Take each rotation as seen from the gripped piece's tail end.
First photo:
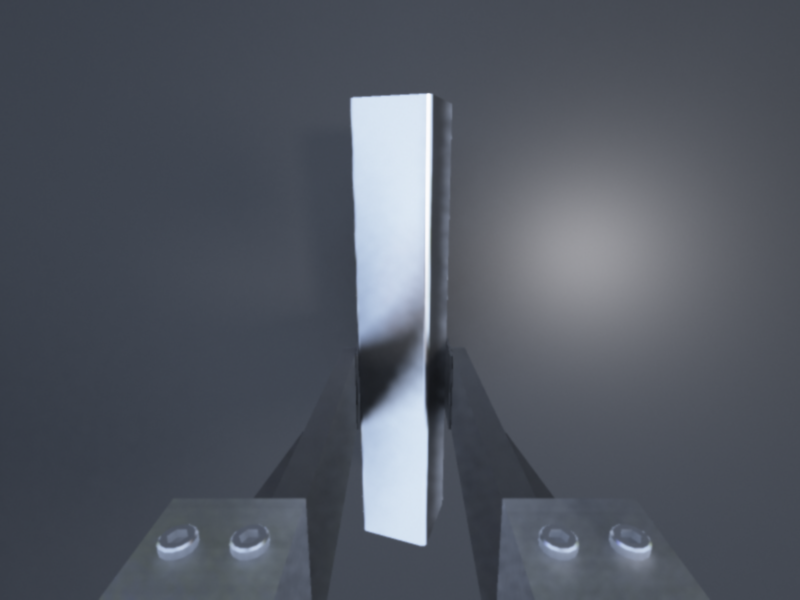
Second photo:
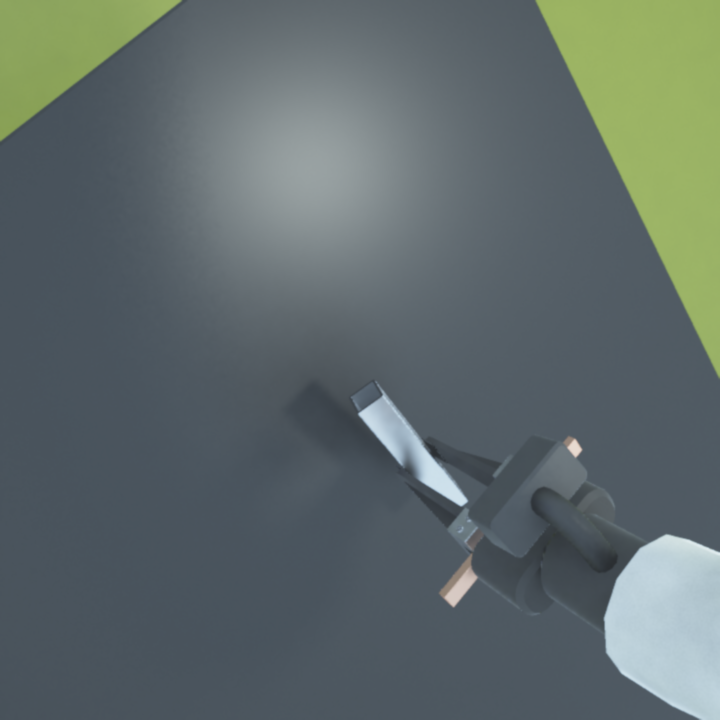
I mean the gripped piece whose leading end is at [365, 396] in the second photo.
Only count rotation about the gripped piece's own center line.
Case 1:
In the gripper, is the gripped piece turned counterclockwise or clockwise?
Counterclockwise

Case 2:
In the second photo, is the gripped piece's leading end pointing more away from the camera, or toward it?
Toward

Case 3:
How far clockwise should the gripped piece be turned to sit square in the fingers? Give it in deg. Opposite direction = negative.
19
